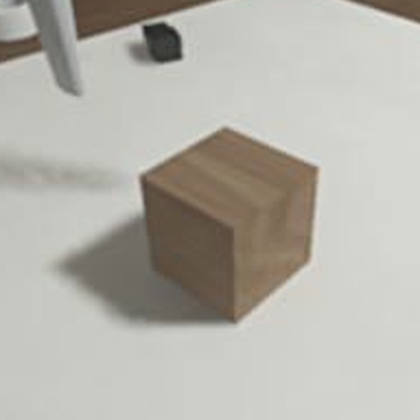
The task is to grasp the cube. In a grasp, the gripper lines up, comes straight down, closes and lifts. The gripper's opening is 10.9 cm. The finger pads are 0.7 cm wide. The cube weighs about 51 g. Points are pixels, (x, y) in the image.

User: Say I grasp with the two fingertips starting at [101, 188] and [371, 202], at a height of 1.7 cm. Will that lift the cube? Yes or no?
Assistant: No
